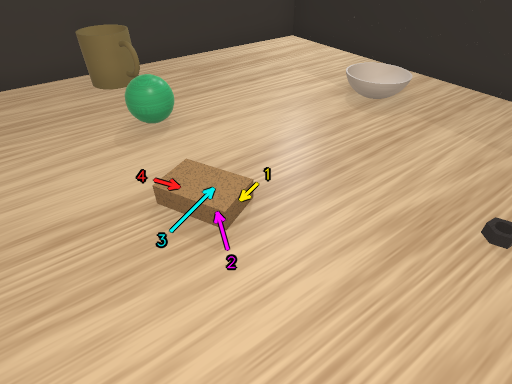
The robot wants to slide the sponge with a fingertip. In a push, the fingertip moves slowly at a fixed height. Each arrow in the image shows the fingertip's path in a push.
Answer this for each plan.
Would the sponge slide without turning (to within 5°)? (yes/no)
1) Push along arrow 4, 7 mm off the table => yes
